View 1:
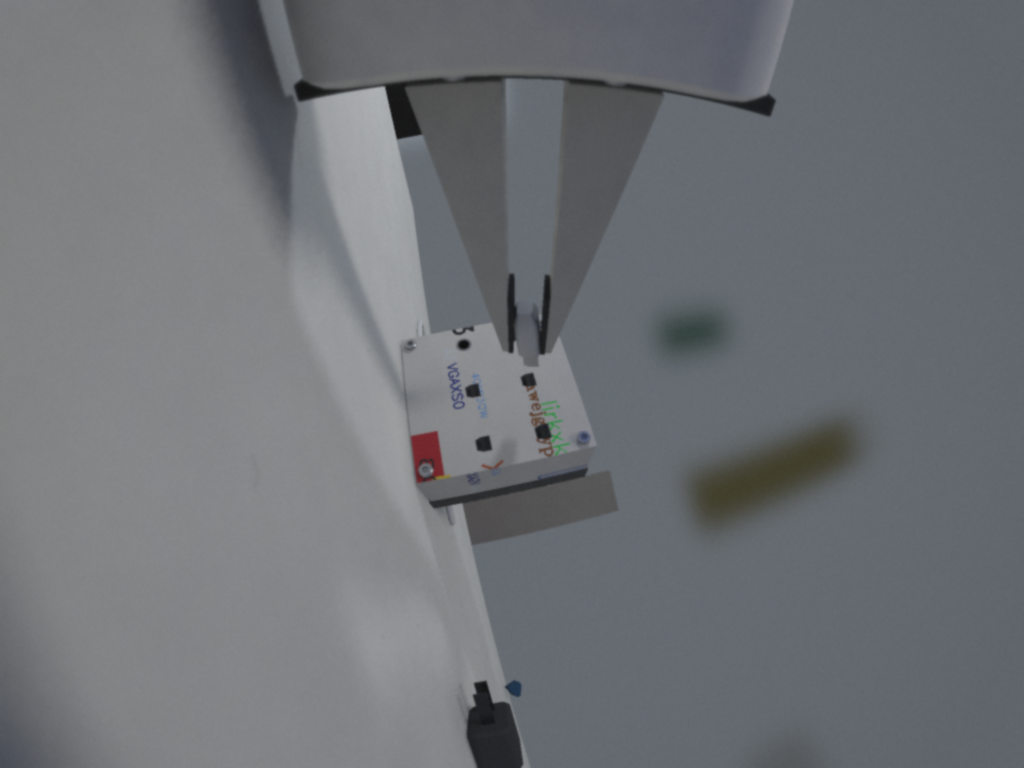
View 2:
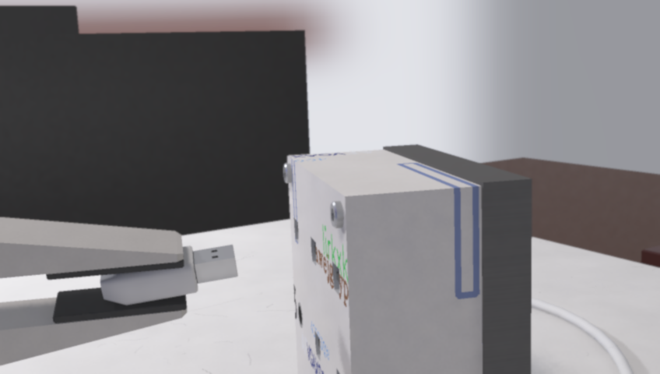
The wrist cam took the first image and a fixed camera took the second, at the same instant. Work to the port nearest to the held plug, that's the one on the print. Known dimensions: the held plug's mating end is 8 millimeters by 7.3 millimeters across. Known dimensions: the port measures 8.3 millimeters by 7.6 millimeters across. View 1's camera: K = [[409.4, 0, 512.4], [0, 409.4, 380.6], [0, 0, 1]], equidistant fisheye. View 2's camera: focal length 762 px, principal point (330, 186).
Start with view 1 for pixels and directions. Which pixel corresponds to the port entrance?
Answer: (528, 380)
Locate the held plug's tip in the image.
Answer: (531, 360)
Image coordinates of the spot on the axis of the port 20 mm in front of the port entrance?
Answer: (529, 359)
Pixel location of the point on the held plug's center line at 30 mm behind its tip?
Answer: (526, 320)
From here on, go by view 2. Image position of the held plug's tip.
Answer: (235, 261)
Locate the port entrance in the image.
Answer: (313, 251)
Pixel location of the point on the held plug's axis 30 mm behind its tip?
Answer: (132, 279)
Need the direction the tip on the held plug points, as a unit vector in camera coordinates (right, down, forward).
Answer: [0.98, -0.16, 0.14]
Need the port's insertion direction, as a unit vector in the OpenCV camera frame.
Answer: [0.98, -0.07, 0.20]
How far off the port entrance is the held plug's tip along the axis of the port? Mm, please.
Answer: 24.2 mm
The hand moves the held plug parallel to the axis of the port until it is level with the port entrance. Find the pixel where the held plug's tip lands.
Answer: (316, 254)
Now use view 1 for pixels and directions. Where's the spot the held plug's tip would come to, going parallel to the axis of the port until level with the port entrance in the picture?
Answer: (530, 385)
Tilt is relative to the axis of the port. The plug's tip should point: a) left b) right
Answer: a
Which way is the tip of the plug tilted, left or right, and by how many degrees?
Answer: Right, 6.0 degrees
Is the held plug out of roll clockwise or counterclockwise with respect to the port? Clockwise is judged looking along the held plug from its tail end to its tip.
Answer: clockwise
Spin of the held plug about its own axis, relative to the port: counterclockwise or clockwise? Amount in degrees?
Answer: clockwise, 15.4°
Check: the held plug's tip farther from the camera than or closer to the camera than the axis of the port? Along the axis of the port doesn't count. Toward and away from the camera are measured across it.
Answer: closer
